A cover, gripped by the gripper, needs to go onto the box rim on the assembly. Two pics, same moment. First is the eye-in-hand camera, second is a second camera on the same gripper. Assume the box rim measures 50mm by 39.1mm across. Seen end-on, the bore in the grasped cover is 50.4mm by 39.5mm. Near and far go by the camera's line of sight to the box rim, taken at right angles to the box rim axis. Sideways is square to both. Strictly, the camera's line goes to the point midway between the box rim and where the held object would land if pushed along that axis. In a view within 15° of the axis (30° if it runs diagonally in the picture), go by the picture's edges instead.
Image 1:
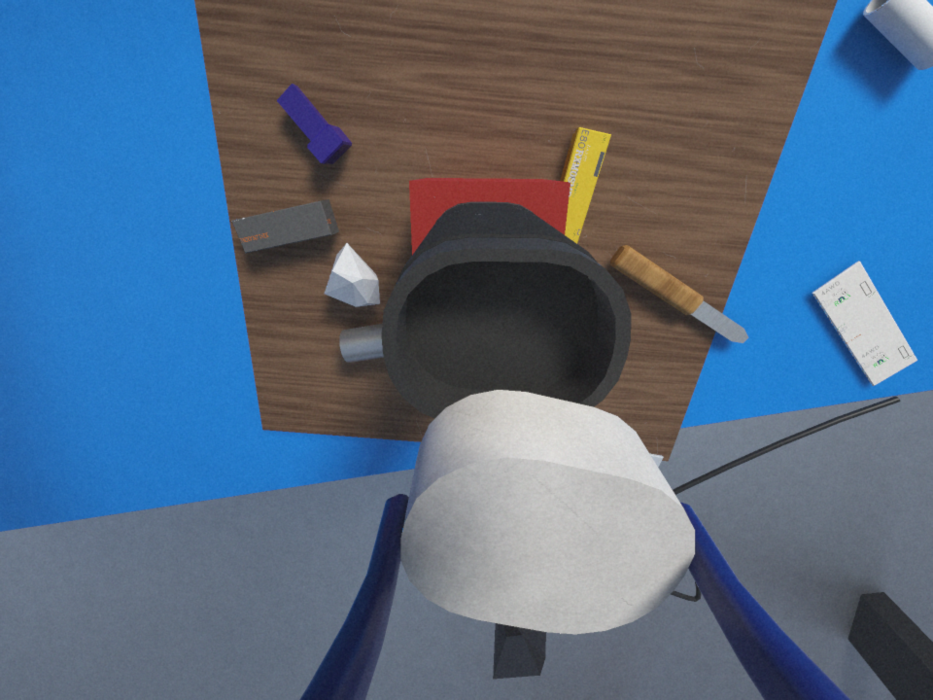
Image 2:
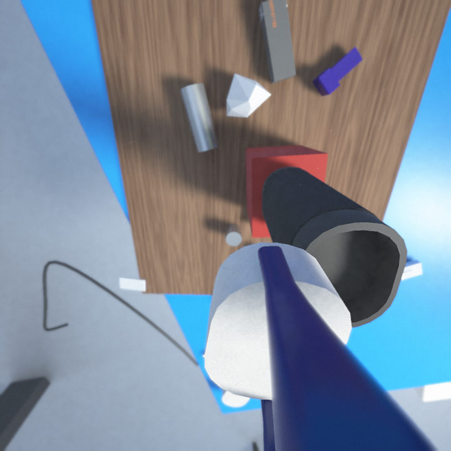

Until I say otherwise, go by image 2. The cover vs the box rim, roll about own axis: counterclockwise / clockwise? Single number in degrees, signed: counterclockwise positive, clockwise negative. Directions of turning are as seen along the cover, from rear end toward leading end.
-13

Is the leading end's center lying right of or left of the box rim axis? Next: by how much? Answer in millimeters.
32.7 mm left

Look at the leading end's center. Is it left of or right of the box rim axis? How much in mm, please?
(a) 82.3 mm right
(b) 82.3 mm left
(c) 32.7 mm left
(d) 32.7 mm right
c

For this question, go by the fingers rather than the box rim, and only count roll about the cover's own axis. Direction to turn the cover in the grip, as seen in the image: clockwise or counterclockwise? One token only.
counterclockwise

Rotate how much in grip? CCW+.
+13°
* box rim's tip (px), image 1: (504, 346)
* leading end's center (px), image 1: (529, 473)
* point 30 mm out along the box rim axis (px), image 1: (521, 438)
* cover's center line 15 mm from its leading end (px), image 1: (539, 526)
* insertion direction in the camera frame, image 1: [0.02, -0.41, 0.91]
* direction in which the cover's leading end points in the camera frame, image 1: [0.02, -0.41, 0.91]
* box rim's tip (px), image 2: (348, 281)
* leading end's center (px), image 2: (264, 300)
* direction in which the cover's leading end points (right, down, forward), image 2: [0.02, -0.41, 0.91]
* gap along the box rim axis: 0.6 mm
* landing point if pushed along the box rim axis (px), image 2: (264, 299)
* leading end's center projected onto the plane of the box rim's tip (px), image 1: (529, 472)
